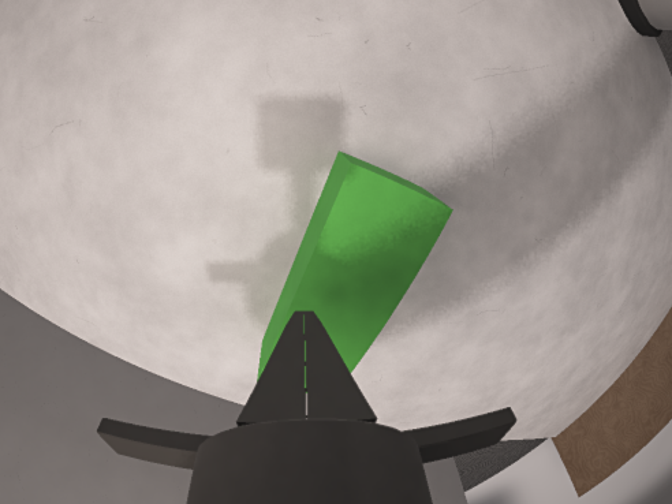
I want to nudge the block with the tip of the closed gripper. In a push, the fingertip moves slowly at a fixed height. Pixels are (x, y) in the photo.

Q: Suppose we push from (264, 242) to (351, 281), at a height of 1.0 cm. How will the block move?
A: It slides, and turns clockwise by about 20° (seen from above).
